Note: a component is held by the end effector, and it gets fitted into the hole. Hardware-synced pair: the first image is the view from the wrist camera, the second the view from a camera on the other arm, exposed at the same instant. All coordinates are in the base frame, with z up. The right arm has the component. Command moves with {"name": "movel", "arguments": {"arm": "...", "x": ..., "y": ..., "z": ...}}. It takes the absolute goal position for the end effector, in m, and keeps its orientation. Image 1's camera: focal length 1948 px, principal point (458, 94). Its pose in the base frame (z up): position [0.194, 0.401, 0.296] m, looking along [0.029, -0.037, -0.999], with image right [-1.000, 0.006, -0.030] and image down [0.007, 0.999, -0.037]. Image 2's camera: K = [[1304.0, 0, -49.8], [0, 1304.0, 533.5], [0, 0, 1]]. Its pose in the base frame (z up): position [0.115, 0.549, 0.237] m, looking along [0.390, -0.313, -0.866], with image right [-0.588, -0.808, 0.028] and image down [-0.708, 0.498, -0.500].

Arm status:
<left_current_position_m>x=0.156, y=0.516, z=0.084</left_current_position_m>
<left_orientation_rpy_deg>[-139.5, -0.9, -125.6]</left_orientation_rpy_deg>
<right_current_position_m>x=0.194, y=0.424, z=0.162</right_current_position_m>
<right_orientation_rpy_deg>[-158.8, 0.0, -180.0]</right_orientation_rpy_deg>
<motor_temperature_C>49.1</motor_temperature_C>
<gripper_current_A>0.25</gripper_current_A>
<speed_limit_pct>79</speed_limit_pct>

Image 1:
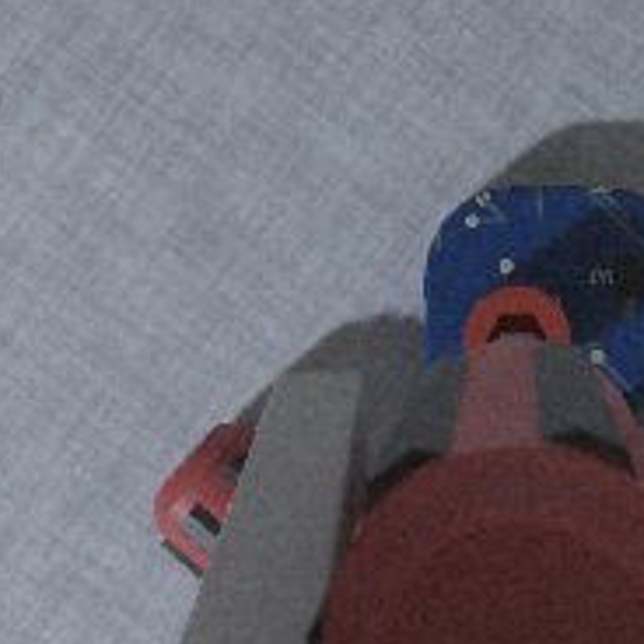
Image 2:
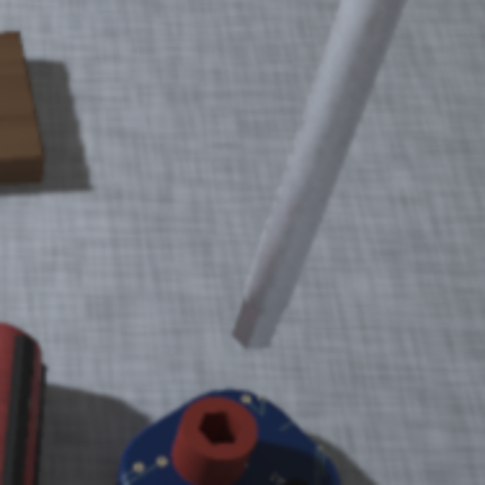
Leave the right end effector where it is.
{"name": "movel", "arguments": {"arm": "right", "x": 0.194, "y": 0.424, "z": 0.162}}
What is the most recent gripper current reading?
0.25 A
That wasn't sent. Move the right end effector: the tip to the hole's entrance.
{"name": "movel", "arguments": {"arm": "right", "x": 0.194, "y": 0.424, "z": 0.135}}
